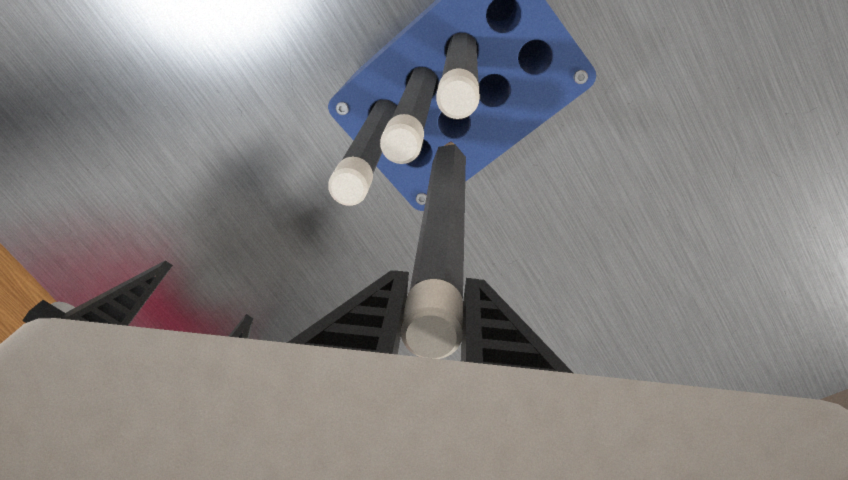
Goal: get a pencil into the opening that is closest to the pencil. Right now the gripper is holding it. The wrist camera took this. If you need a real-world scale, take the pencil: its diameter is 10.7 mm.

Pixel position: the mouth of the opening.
(453, 122)
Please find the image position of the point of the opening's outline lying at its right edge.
(470, 122)
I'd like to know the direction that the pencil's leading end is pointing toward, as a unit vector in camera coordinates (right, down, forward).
[0.08, -0.42, 0.90]
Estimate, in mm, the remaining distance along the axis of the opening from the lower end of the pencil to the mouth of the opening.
Hard to tell when looking along the axis: about 11 to 36 mm. A look from the side would help.
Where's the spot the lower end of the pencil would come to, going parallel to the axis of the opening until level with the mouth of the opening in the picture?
(452, 124)
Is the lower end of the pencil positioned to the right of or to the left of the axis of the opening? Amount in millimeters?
0.5 mm left
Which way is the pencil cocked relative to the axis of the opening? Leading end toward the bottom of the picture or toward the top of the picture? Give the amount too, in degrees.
0°
